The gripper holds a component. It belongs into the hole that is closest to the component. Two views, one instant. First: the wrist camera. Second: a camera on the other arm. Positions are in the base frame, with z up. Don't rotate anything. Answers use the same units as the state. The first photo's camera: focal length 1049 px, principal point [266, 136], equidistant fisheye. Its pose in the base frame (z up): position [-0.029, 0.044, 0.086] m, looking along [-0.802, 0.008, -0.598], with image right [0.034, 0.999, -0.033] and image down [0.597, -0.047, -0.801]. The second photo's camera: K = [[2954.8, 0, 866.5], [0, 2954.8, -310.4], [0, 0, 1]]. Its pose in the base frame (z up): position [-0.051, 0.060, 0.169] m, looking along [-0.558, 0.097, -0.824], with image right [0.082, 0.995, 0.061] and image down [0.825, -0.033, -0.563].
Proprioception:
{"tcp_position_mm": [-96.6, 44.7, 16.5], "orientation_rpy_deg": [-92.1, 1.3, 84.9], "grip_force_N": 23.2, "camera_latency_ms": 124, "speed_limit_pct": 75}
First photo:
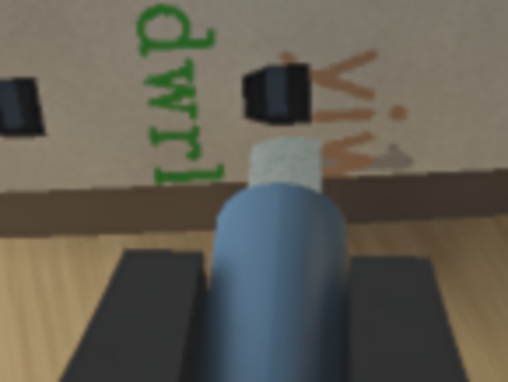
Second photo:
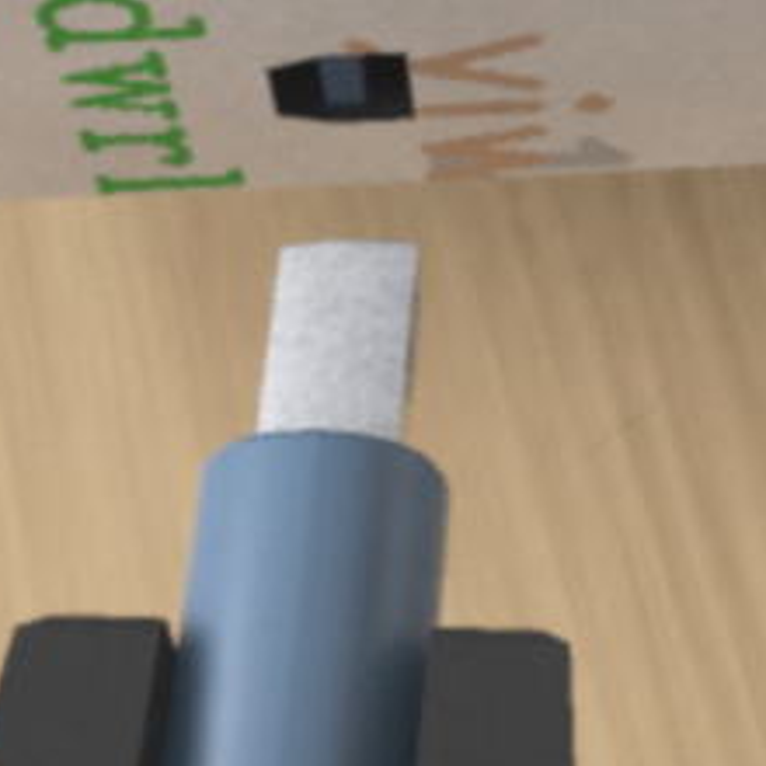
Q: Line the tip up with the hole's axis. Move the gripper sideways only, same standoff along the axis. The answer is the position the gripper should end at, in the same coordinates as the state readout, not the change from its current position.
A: [-96.6, 44.1, 19.1]
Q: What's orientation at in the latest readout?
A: [-92.1, 1.3, 84.9]
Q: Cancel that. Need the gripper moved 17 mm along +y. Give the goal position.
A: [-96.6, 61.7, 16.5]
